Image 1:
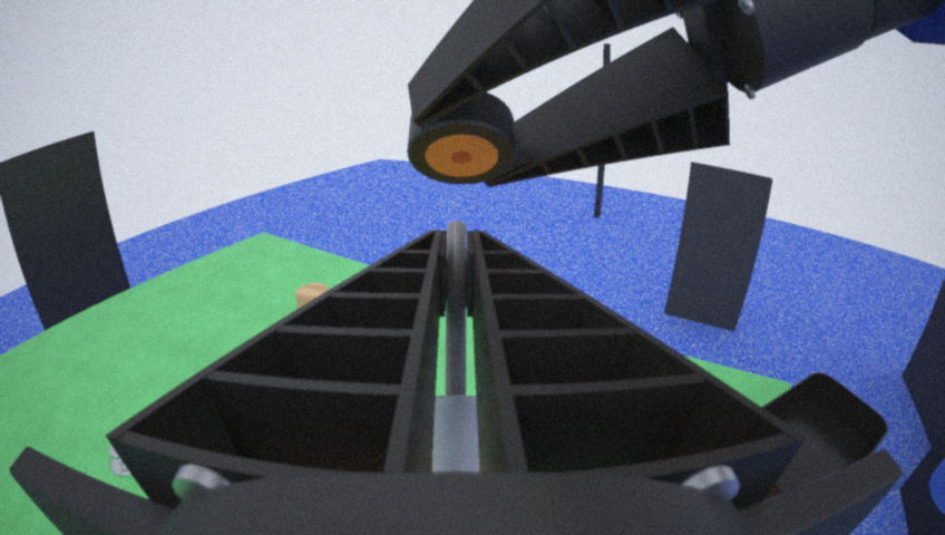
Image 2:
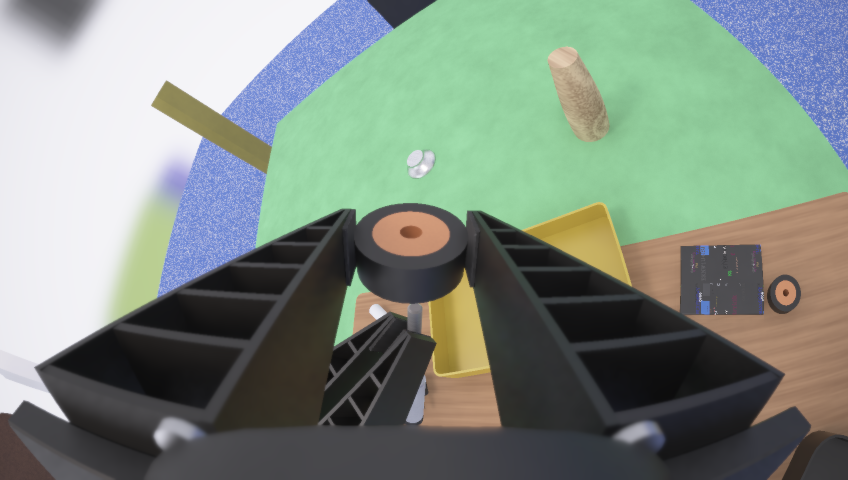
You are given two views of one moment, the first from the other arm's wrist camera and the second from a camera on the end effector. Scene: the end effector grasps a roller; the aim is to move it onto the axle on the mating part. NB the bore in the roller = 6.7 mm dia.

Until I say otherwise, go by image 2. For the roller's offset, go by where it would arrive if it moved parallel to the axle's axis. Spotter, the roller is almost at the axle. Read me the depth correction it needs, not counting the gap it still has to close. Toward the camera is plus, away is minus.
-2.7 mm

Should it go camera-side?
No.

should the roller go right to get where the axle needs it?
yes

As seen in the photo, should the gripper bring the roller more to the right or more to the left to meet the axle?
It should bring it more to the right.
